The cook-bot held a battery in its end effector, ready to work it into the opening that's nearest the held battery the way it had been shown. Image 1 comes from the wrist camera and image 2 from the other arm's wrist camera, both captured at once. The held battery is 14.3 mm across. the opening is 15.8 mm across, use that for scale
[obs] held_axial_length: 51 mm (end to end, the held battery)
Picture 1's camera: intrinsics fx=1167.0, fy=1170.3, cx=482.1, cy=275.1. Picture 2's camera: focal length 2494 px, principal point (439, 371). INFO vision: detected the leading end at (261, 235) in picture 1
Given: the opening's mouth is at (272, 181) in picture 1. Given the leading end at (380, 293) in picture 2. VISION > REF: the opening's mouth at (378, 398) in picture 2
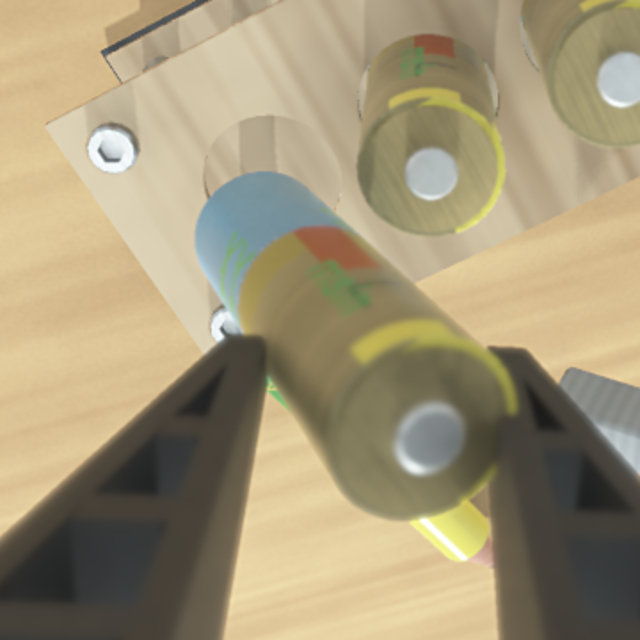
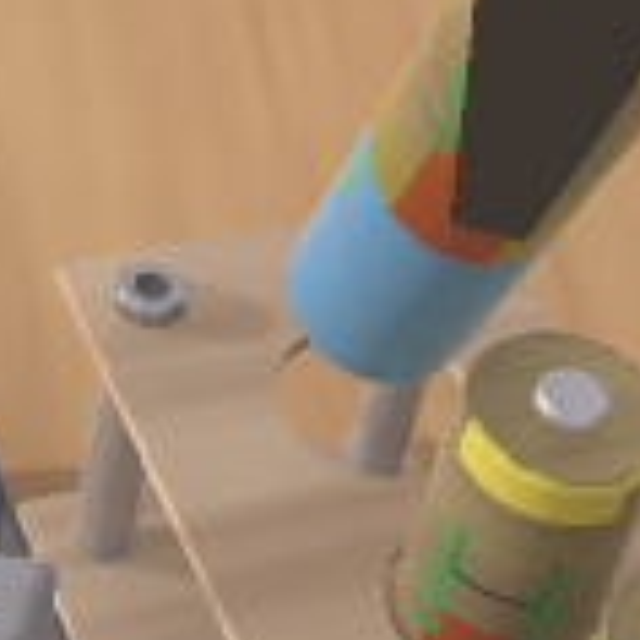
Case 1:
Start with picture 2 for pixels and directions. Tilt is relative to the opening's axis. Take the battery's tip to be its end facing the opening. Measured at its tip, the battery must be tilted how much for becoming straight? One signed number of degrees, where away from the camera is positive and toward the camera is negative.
-19°

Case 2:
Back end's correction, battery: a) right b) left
b
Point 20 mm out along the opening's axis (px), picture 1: (251, 254)
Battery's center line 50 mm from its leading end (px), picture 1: (425, 432)
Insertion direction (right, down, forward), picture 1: [-0.05, -0.43, 0.90]
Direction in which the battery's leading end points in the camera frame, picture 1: [-0.39, -0.30, 0.87]
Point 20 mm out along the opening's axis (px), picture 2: (436, 208)
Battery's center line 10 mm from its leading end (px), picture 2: (421, 237)
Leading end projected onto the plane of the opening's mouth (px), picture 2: (351, 391)
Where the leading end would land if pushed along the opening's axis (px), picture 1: (271, 198)

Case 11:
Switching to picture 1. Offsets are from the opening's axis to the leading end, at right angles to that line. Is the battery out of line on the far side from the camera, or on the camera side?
On the far side from the camera, 2.0 mm.

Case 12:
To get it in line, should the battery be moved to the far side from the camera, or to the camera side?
To the camera side, 2.0 mm.
